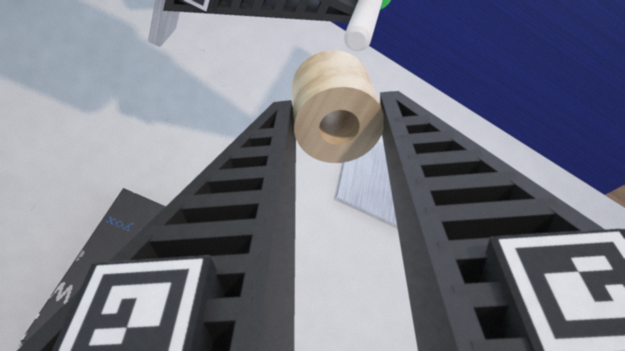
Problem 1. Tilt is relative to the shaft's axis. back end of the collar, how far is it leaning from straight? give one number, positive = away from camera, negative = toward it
-7°

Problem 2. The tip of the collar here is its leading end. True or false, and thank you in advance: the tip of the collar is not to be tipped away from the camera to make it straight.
True

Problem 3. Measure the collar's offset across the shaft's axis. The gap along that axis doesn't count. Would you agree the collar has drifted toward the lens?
No

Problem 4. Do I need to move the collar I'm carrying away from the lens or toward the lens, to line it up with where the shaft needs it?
I need to move it toward the lens.

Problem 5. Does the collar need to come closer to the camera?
Yes.

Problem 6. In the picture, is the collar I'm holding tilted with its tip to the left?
Yes

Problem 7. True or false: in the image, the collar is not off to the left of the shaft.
False
